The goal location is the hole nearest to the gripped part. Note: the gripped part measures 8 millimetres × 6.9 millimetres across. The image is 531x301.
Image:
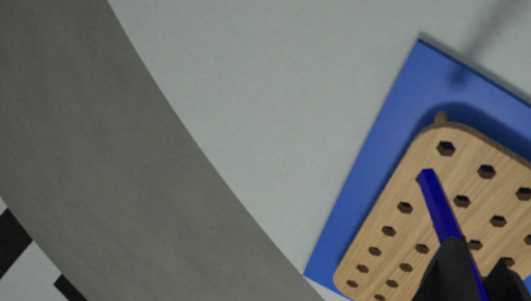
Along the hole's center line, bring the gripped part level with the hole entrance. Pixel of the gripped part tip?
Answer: (439, 144)

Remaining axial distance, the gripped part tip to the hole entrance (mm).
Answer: 21.7 mm

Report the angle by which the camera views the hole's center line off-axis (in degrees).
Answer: 35.9

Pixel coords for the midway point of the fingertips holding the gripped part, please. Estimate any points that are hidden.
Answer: (466, 270)

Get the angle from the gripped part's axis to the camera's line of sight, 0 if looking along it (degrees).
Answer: 31.0

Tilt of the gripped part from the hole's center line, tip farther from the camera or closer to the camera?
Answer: farther

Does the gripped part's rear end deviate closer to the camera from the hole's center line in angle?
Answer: yes

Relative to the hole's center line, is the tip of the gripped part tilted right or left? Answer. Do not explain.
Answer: left

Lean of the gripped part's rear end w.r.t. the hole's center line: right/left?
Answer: right

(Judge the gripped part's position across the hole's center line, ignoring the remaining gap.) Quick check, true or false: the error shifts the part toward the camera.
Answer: True

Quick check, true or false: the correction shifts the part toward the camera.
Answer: False

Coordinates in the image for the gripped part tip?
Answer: (427, 175)

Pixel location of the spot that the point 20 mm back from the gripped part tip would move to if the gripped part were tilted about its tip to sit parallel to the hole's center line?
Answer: (413, 211)

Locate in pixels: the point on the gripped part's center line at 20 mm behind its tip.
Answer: (438, 204)
